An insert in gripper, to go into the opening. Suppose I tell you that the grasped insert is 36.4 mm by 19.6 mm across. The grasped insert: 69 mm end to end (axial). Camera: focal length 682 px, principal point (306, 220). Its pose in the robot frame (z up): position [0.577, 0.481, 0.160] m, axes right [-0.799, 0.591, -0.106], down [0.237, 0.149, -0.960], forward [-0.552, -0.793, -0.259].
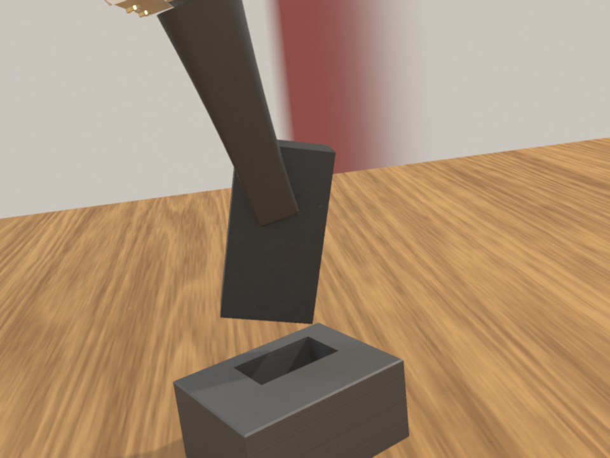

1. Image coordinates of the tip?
(265, 311)

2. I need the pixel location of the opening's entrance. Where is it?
(286, 359)

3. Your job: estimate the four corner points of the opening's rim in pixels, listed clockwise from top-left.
(233, 367), (308, 336), (338, 350), (261, 385)

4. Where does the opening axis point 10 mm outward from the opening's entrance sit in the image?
(283, 336)

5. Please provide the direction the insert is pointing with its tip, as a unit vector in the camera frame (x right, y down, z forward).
[-0.12, 0.96, 0.24]

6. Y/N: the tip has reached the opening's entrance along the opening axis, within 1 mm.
no

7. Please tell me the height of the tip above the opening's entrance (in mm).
20.1 mm

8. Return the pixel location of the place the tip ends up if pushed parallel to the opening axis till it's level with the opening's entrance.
(271, 356)

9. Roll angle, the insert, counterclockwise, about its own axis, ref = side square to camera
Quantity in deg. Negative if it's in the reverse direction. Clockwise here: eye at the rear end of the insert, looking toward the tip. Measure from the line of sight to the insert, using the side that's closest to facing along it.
6

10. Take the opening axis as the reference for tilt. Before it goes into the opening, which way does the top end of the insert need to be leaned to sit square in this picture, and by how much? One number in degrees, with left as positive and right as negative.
13°

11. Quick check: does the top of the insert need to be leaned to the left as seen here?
Yes.

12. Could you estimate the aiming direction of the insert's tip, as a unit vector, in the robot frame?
[0.20, -0.12, -0.97]

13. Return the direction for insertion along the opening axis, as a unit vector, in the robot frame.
[0.00, 0.00, -1.00]

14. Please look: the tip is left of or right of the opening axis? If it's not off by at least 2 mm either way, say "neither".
left

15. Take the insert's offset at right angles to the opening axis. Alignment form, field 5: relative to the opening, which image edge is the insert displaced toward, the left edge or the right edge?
Left edge

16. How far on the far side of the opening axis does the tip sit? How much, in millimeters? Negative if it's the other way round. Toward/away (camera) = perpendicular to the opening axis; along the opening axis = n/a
4.1

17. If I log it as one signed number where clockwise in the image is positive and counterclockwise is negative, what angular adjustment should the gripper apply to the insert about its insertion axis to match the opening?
-30°

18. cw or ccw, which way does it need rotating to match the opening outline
ccw

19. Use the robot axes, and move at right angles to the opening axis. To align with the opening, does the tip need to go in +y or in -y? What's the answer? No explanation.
+y
